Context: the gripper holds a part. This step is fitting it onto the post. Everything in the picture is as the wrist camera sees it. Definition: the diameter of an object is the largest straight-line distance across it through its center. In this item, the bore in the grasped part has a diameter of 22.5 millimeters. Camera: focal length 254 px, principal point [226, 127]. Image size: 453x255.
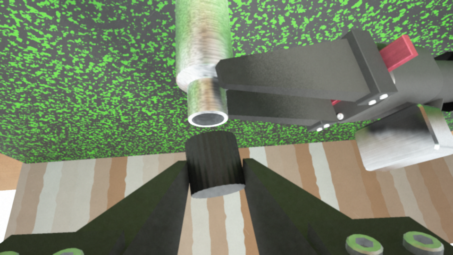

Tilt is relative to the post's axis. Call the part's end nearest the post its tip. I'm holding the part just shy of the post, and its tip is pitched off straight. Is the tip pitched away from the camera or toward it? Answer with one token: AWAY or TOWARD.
AWAY
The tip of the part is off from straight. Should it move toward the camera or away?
toward
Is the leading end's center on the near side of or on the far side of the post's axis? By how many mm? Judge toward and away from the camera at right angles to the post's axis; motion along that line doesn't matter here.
Far side, 5 mm
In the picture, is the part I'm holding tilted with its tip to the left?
Yes
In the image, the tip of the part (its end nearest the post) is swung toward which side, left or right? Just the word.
left
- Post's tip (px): [208, 119]
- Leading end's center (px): [210, 141]
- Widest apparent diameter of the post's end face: 39 px
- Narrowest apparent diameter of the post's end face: 15 px
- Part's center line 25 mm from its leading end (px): [218, 187]
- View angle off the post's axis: 67 degrees
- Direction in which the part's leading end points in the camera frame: [-0.19, -0.90, 0.40]
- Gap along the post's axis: 11 mm
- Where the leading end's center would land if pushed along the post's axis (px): [209, 123]
